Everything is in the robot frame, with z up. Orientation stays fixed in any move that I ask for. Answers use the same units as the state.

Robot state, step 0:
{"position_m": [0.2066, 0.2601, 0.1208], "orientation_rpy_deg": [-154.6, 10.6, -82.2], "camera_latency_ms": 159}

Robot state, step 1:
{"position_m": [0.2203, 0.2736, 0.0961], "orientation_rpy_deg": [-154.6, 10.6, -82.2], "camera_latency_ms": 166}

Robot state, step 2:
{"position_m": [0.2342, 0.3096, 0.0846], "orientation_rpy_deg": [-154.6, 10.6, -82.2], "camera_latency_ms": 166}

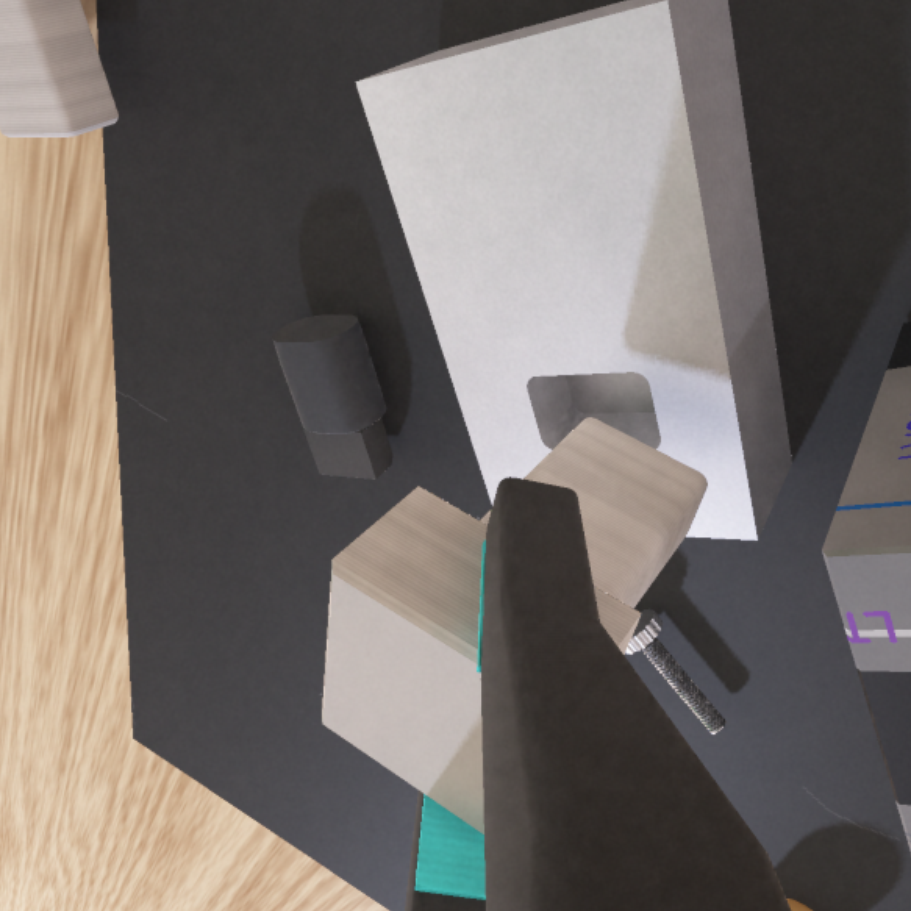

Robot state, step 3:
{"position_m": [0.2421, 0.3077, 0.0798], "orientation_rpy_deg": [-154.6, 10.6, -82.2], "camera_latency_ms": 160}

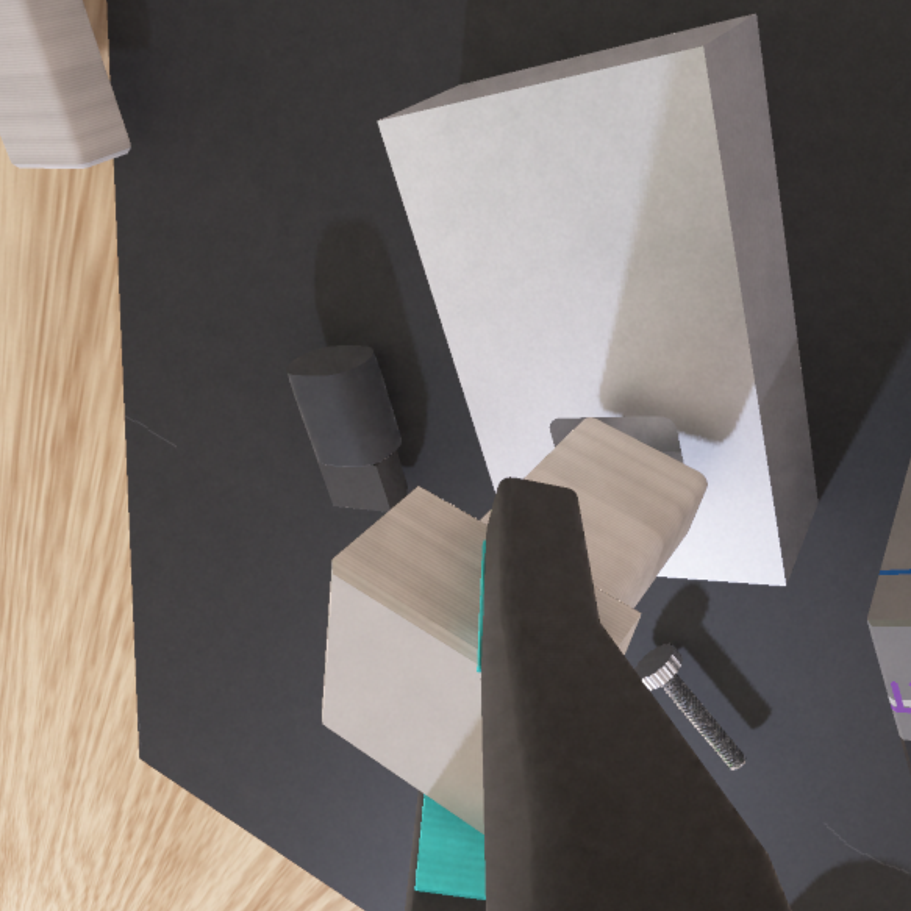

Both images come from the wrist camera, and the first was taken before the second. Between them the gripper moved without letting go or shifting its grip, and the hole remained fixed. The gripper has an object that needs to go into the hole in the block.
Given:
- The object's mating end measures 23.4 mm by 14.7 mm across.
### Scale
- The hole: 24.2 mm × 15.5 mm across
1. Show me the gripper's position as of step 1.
[0.2203, 0.2736, 0.0961]
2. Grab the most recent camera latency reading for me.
160 ms
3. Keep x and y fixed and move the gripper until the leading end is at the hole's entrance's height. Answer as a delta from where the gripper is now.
[0.0000, 0.0000, -0.0062]
